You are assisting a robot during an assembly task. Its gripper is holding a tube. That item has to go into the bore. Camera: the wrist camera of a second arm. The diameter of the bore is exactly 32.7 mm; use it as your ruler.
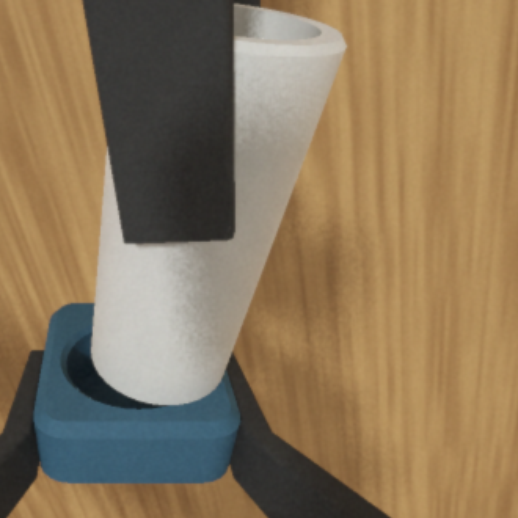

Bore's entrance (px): (134, 357)
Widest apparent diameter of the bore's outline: 138 px
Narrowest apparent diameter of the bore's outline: 85 px
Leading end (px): (157, 354)
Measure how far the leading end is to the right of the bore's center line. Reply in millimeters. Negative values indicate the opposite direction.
5.3
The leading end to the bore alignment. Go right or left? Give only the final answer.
Left
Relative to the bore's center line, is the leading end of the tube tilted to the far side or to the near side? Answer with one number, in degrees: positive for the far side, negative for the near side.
6
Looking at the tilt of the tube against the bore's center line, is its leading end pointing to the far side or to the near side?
Far side
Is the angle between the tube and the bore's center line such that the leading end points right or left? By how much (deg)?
Left, 5°
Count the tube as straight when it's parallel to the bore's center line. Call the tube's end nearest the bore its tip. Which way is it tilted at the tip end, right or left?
left
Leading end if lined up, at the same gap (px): (135, 349)
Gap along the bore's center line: 2.2 mm
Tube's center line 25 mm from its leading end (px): (178, 260)
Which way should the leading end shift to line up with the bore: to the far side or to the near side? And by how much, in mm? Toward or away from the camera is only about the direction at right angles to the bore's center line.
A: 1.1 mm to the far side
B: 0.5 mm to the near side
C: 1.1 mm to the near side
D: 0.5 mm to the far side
A
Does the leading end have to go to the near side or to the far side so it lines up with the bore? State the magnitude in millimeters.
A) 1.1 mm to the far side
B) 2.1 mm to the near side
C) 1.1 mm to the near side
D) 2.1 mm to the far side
A
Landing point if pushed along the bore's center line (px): (157, 361)
